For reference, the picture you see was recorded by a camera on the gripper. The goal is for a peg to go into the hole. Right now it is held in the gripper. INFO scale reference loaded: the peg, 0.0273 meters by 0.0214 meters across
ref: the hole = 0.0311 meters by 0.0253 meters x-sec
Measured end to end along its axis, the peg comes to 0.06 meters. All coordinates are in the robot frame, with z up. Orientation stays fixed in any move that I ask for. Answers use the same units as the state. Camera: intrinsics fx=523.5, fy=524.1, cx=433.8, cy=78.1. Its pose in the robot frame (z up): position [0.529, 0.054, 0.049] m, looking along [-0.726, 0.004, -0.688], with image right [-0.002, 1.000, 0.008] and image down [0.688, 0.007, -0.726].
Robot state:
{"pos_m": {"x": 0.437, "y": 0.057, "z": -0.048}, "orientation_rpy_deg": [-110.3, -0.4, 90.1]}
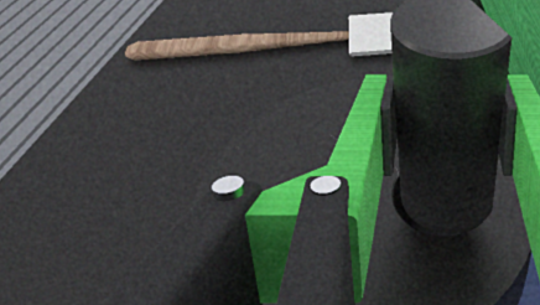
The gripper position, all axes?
{"x": 0.437, "y": 0.057, "z": -0.048}

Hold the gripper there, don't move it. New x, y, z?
{"x": 0.437, "y": 0.057, "z": -0.048}
